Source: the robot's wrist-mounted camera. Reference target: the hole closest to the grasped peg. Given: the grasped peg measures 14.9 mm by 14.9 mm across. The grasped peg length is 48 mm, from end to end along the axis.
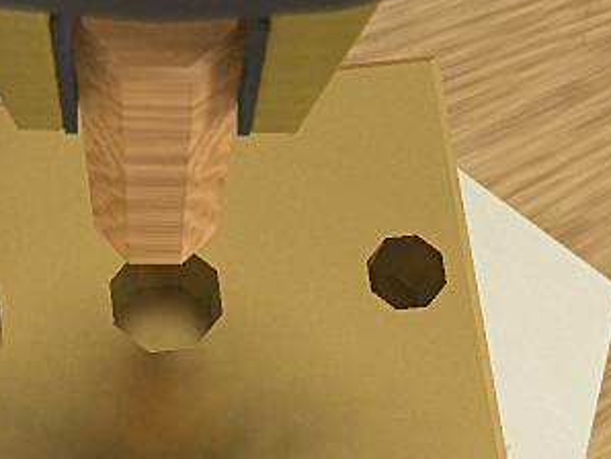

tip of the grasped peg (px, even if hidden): [156, 209]
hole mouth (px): [165, 297]
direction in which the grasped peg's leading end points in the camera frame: [0.01, 0.20, 0.98]
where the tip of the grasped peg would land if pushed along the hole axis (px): [154, 299]
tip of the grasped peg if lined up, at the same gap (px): [170, 207]
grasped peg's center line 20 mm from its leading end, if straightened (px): [157, 138]

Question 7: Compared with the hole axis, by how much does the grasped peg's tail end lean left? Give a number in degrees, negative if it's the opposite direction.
0

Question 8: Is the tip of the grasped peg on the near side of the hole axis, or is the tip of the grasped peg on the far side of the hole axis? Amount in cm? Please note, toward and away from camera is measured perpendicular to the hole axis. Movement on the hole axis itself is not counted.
0.0 cm
